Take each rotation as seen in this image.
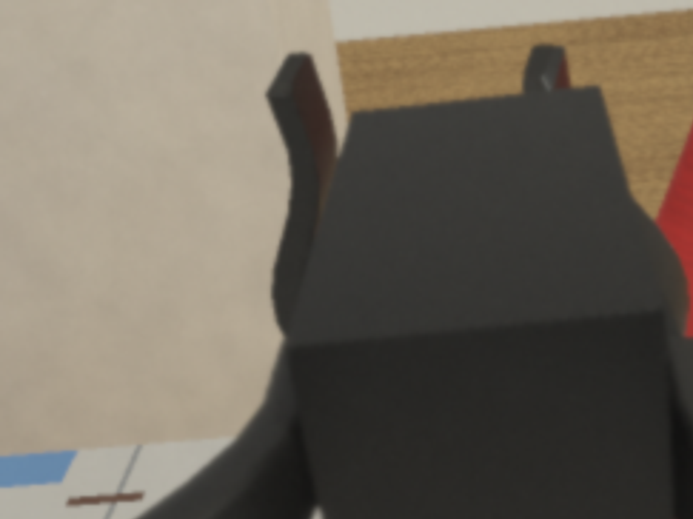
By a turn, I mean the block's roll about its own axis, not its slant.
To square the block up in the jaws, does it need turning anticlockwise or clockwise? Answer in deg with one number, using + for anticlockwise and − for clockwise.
-6

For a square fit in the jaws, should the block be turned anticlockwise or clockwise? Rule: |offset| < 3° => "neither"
Clockwise

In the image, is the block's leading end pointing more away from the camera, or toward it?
Away
